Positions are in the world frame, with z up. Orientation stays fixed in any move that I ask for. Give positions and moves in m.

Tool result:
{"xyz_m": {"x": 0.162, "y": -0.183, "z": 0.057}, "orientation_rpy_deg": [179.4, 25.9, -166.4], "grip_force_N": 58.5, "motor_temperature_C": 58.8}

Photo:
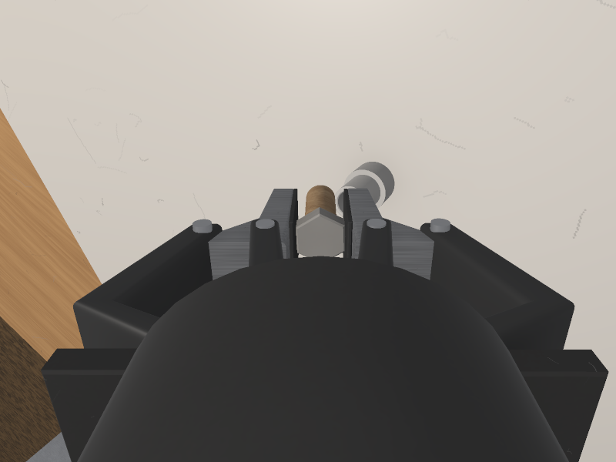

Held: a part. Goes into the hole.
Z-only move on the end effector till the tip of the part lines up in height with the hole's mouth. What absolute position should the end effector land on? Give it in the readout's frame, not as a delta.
{"x": 0.162, "y": -0.183, "z": 0.043}
